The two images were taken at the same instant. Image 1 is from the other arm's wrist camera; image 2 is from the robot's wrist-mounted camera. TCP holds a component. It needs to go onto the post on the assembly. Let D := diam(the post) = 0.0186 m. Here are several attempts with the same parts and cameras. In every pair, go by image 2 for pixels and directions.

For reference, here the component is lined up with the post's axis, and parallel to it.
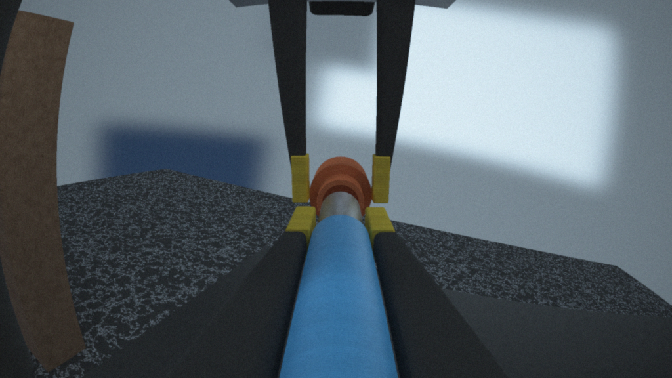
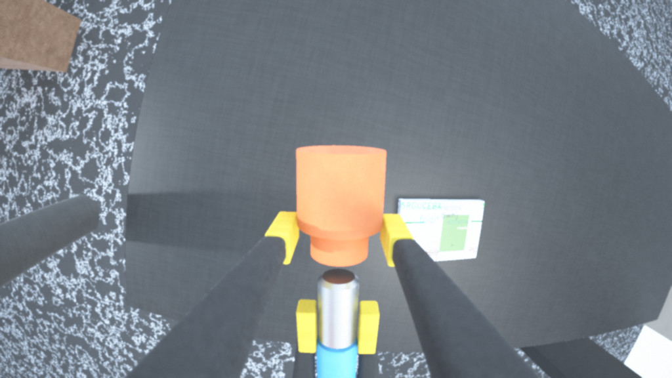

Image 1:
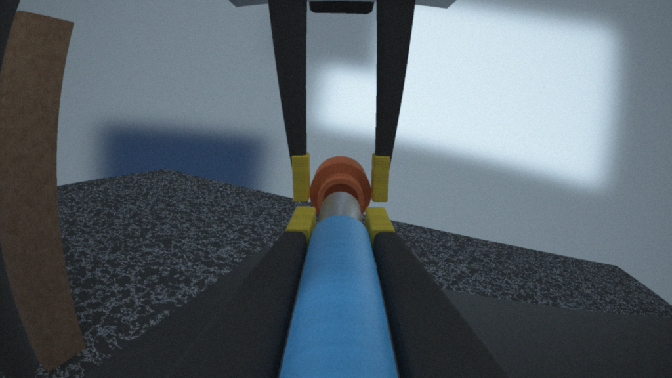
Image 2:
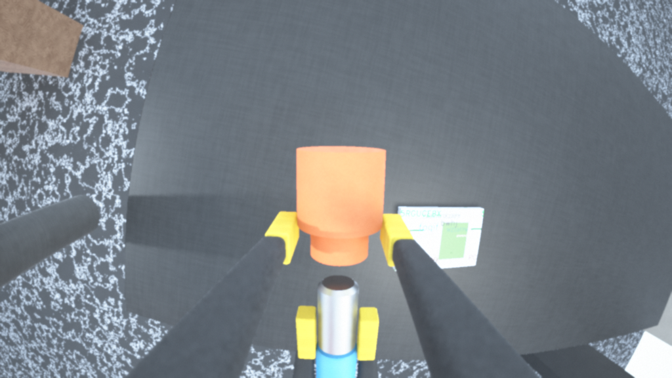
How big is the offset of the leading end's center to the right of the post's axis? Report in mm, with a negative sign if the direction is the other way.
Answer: 0
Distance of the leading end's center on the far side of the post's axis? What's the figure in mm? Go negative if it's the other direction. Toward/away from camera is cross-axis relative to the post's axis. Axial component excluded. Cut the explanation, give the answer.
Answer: 0
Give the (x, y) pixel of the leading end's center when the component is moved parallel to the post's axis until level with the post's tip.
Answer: (338, 282)

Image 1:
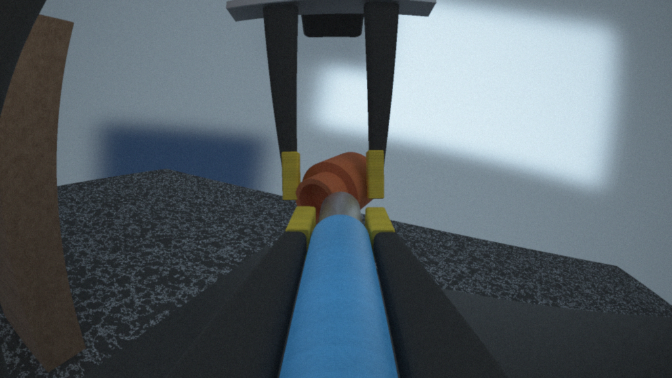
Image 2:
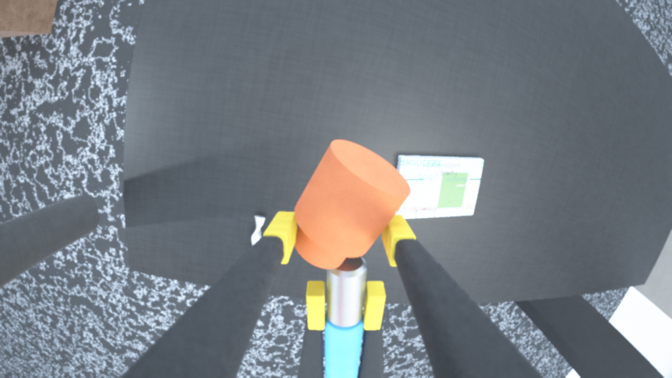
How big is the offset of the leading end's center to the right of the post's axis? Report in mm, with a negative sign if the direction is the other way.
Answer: -13
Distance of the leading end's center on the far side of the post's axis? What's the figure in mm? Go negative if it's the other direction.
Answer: -1
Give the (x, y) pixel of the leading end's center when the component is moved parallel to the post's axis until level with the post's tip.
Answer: (318, 262)

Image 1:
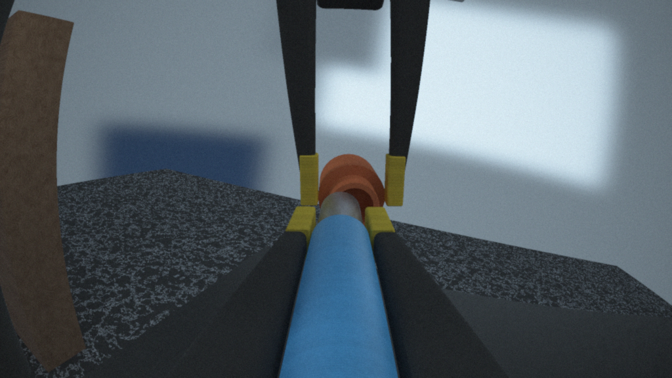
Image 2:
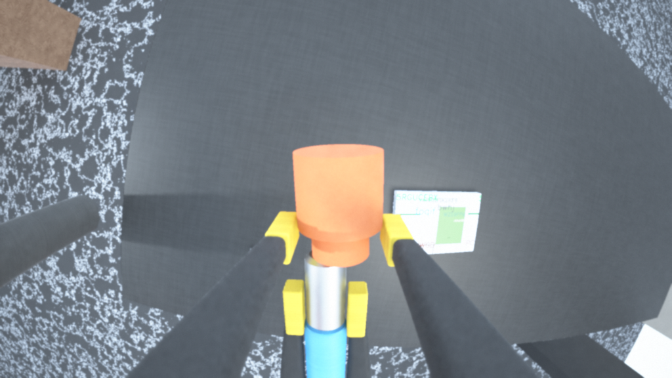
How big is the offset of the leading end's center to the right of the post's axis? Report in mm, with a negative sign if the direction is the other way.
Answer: 6
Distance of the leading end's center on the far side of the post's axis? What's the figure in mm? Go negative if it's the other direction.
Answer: -1
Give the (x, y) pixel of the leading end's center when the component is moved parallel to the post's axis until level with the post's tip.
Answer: (340, 255)
